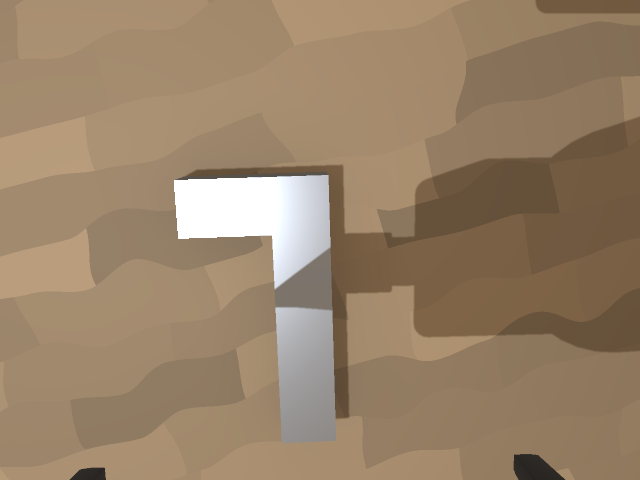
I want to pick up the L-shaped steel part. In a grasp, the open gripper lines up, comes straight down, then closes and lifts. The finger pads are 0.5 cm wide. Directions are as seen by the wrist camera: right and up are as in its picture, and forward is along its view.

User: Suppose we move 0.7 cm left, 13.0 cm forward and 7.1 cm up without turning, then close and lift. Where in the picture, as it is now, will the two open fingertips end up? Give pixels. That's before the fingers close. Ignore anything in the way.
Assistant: [191, 215] and [409, 211]

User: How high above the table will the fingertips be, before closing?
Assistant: 0.5 cm

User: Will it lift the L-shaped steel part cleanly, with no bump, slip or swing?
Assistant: No.
